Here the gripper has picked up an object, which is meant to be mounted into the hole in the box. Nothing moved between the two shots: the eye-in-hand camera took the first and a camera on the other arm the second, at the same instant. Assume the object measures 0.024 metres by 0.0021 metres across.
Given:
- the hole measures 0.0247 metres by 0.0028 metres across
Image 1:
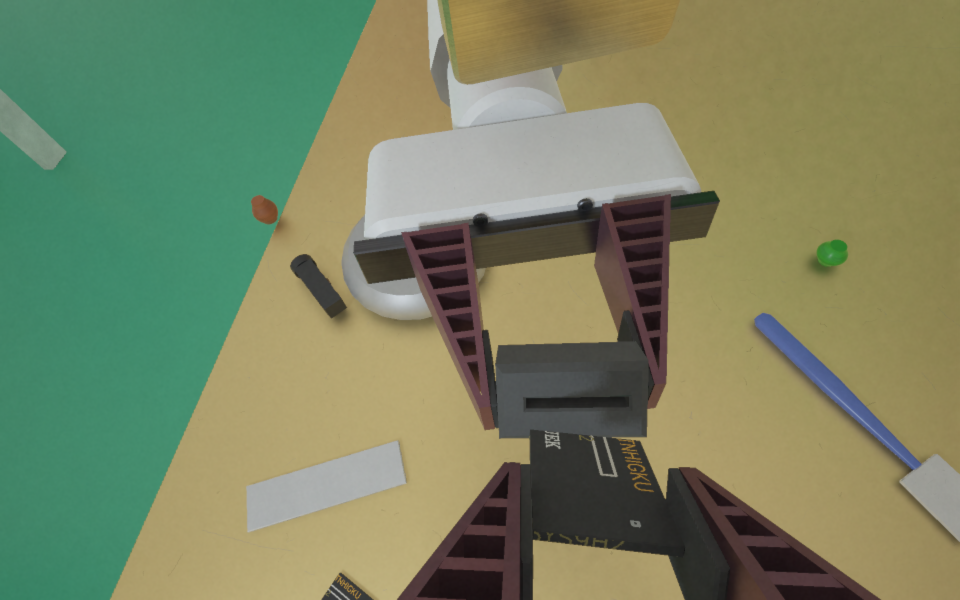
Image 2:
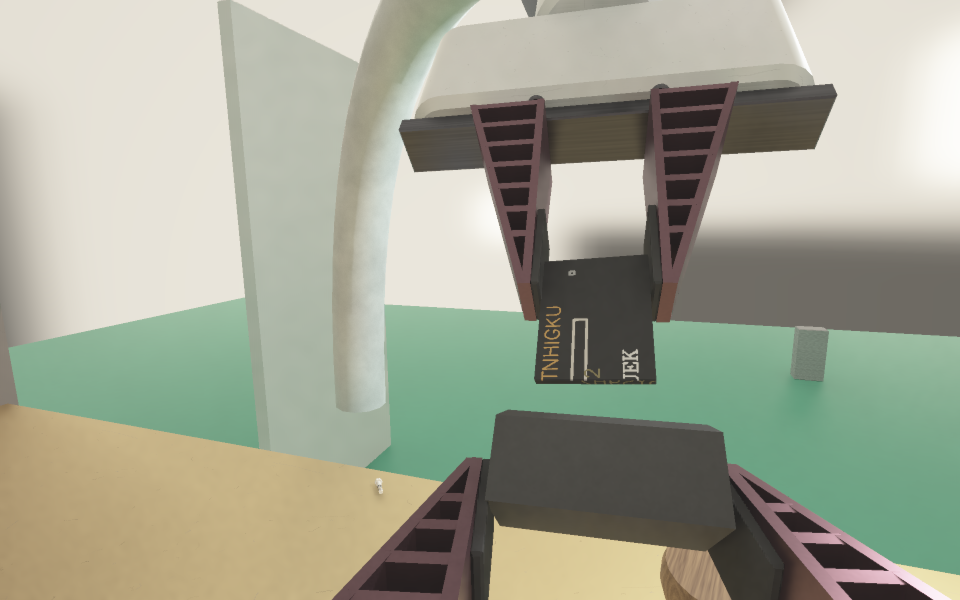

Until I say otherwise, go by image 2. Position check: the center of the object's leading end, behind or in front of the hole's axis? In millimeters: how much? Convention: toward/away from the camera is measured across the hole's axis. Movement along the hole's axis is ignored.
behind, 2.8 mm
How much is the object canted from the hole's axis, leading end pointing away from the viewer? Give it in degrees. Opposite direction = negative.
-1
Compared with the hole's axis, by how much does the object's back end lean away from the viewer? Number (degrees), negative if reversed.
1
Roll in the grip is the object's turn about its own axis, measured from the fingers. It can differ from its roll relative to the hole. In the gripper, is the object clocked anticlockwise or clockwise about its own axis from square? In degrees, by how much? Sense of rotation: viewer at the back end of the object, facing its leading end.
clockwise, 5 degrees
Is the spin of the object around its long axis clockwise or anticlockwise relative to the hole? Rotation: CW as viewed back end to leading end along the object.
clockwise
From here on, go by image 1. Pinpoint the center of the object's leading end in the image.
[584, 438]
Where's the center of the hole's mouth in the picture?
[577, 403]
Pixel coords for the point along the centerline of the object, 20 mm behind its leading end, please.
[597, 496]
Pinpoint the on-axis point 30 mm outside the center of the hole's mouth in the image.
[593, 475]
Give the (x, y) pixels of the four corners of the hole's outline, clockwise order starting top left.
[525, 399], [629, 397], [629, 408], [526, 409]
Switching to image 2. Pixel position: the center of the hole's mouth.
[594, 433]
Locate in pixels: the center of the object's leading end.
[593, 382]
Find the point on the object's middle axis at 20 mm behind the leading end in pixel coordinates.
[594, 301]
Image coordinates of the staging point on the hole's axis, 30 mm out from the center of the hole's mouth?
[596, 299]
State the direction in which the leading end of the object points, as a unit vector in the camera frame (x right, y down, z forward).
[-0.14, 0.81, -0.56]
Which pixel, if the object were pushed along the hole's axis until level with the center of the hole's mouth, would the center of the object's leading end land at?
[592, 438]
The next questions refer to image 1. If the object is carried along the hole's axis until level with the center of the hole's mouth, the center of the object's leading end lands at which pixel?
[578, 414]
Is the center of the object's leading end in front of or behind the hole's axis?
behind
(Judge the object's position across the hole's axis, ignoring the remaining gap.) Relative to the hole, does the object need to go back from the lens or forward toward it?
Forward toward the lens, 2.8 mm.
